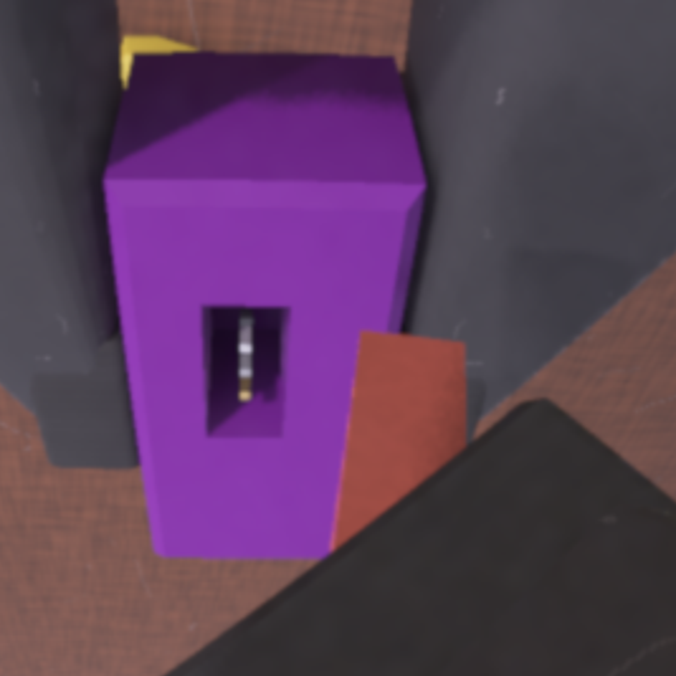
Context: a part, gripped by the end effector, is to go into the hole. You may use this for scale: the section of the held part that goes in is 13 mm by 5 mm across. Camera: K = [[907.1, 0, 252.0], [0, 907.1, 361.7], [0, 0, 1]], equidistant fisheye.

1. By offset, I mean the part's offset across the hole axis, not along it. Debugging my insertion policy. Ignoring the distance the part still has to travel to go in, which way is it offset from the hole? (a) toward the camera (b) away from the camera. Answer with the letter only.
a

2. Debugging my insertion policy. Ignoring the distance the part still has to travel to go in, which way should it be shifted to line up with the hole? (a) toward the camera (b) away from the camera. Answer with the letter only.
b

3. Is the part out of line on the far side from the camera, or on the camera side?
On the camera side, 8.3 mm.

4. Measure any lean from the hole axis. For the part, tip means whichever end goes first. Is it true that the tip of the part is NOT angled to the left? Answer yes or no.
yes

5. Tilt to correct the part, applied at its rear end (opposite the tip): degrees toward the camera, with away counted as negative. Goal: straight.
-7°

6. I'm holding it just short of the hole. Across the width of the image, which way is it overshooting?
To the right.

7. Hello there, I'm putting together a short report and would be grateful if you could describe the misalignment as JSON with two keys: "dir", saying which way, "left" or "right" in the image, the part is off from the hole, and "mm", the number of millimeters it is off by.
{"dir": "right", "mm": 8.7}

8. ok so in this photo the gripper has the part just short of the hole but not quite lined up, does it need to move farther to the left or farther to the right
farther to the left
